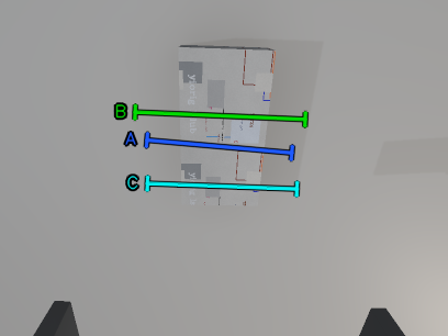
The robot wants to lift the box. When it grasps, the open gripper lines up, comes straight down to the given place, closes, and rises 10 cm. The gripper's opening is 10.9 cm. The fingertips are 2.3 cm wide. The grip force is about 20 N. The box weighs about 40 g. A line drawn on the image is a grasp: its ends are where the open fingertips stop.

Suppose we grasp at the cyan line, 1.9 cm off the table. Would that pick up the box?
Yes
